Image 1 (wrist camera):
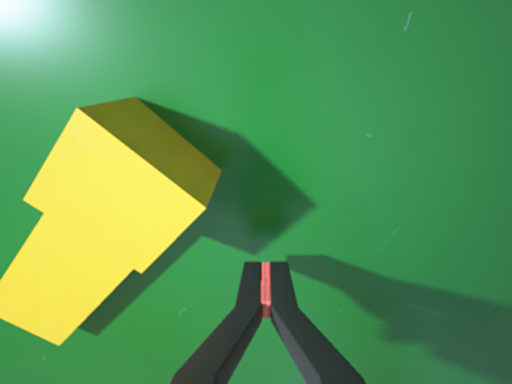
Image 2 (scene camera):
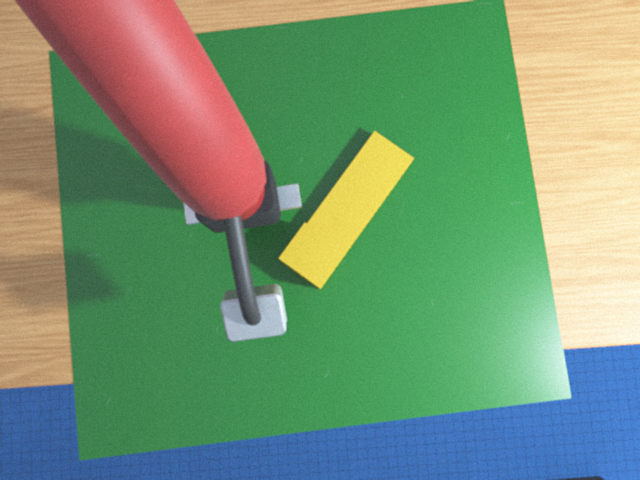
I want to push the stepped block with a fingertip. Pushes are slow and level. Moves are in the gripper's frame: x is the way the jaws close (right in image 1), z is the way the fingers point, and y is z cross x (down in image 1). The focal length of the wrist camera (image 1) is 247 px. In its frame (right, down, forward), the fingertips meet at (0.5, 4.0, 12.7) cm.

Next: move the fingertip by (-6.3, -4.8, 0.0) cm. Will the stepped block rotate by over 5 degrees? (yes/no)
yes

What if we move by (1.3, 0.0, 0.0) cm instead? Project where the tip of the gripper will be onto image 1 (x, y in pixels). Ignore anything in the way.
(291, 269)

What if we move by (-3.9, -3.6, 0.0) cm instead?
(180, 209)
